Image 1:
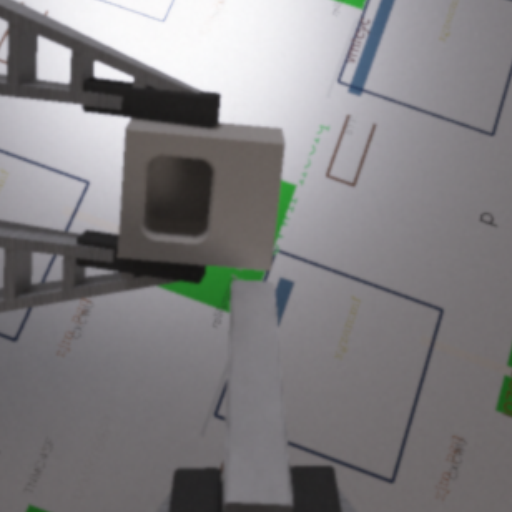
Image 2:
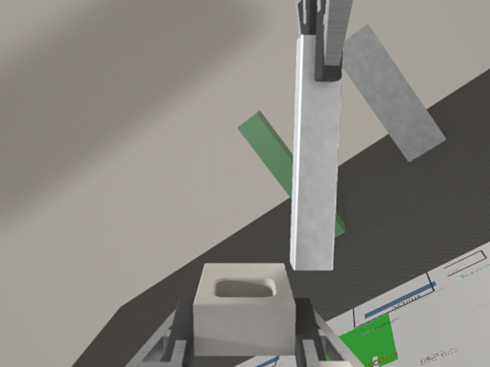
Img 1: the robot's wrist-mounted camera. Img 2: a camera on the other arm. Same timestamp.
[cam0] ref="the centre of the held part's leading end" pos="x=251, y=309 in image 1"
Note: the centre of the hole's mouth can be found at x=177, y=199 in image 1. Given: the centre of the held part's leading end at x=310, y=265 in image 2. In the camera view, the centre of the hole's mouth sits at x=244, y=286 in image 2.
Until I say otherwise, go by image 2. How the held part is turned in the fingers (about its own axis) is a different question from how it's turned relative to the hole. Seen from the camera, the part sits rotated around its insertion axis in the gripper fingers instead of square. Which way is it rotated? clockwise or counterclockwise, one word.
clockwise
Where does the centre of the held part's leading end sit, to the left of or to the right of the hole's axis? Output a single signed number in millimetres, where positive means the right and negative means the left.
23.7
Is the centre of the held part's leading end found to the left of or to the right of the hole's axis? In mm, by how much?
Right, 23.7 mm
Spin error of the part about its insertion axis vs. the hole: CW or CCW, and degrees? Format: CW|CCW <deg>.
CCW 2
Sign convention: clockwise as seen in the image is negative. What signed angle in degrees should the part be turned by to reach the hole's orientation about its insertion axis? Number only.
-2
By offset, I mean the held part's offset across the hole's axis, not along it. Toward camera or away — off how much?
21.8 mm away from the camera.
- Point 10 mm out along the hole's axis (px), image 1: x=174, y=212
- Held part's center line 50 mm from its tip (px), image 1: x=253, y=422
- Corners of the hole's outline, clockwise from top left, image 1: x=147, y=155, x=213, y=161, x=206, y=242, x=142, y=236
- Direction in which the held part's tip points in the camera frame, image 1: [-0.01, -0.31, 0.95]
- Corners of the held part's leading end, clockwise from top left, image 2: x=289, y=261, x=326, y=260, x=333, y=270, x=293, y=270
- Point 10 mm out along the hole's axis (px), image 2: x=244, y=258
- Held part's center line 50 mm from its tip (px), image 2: x=316, y=134
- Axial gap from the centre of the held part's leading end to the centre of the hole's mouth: 0.3 mm
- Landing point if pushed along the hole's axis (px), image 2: x=310, y=266
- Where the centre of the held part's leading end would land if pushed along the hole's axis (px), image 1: x=251, y=309
